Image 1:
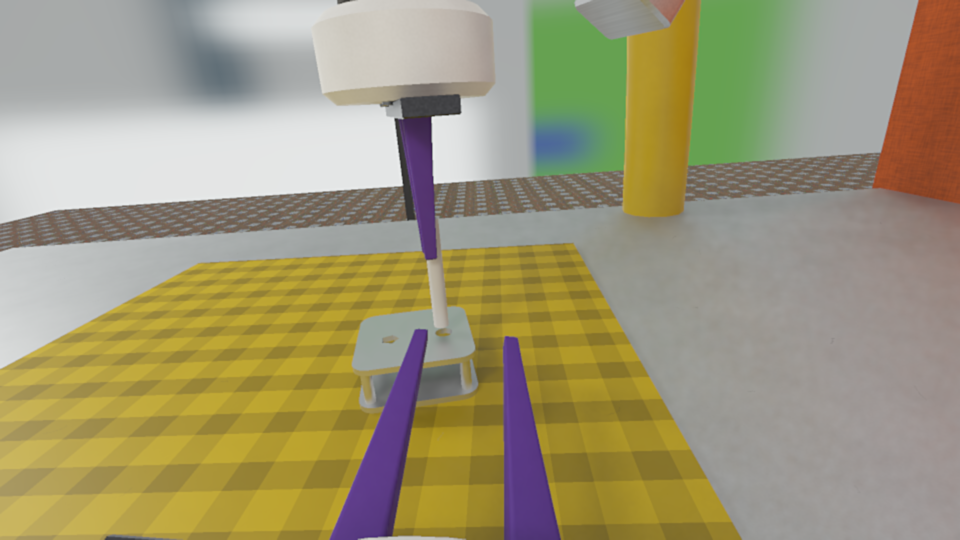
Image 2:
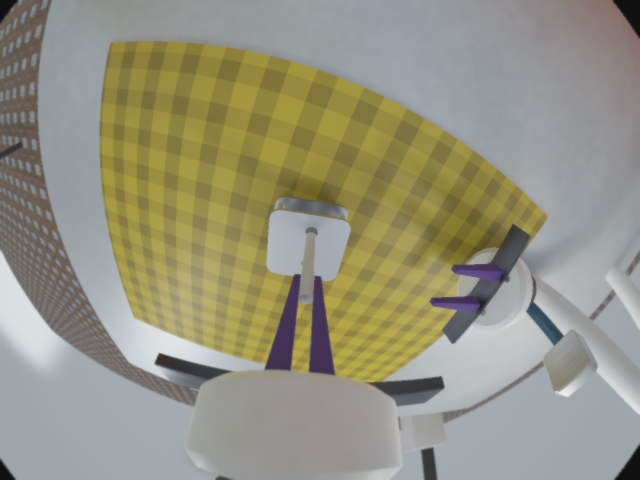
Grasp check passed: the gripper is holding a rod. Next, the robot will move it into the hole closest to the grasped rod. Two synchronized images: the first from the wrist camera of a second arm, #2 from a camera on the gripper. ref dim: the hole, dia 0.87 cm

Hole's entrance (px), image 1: [443, 332]
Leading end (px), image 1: [441, 324]
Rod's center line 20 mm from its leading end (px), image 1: [437, 287]
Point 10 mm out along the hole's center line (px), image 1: [441, 314]
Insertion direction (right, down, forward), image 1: [0.07, 0.93, 0.35]
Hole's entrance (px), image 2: [311, 232]
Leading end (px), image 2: [311, 236]
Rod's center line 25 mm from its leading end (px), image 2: [308, 261]
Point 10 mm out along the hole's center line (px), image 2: [310, 240]
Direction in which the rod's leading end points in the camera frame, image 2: [0.03, -0.57, 0.82]
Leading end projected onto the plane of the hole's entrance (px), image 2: [311, 233]
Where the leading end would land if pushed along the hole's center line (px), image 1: [442, 332]
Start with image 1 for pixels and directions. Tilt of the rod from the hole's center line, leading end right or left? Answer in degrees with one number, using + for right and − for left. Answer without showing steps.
0
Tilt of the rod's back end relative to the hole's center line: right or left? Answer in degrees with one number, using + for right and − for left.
0
